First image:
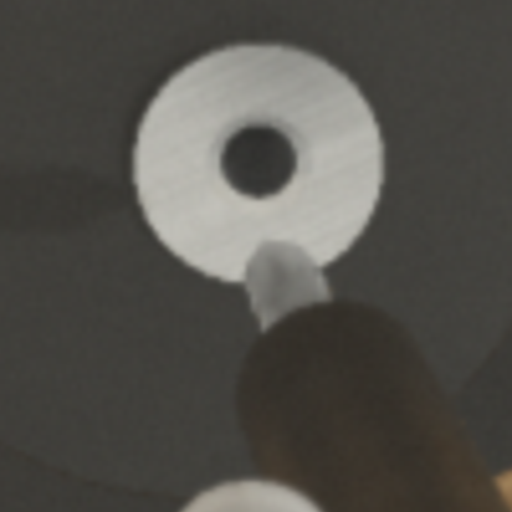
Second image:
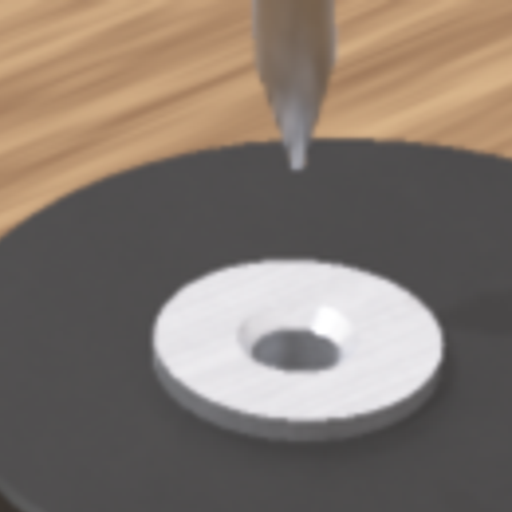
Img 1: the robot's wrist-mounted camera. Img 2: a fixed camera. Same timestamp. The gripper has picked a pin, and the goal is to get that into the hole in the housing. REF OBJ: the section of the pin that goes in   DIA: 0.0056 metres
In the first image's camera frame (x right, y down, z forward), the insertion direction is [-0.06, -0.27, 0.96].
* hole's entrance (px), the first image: [259, 165]
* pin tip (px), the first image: [265, 244]
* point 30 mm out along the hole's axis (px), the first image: [273, 278]
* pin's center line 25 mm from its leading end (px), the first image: [312, 347]
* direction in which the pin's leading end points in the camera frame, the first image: [-0.16, -0.26, 0.95]
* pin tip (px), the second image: [298, 165]
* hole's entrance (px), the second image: [298, 338]
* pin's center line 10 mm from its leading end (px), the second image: [294, 38]
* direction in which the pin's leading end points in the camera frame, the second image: [0.11, 0.71, 0.70]
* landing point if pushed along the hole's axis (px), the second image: [286, 316]
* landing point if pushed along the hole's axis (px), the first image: [260, 199]
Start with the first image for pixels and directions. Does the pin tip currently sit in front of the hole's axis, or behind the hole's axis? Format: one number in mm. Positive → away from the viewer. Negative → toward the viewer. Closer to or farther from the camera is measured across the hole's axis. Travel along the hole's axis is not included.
2.9
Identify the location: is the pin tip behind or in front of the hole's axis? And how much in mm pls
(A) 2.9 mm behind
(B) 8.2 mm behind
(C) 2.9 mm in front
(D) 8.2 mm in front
A
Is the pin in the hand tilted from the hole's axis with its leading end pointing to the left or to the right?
left
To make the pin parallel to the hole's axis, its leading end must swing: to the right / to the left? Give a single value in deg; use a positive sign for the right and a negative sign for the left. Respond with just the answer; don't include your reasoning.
5.5
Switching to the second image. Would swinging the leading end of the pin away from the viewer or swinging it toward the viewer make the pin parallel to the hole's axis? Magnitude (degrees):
1.7 deg toward
